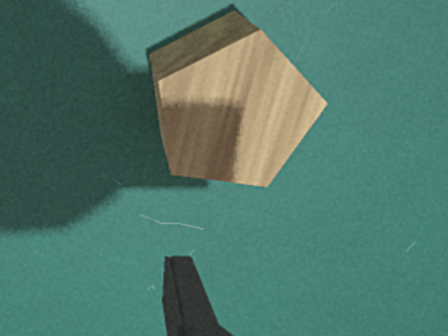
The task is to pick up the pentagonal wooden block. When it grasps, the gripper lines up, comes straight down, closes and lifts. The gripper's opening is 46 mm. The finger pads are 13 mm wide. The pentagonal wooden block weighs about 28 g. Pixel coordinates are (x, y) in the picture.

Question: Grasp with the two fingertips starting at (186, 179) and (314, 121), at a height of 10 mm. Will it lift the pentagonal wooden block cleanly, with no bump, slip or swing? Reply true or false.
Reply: false
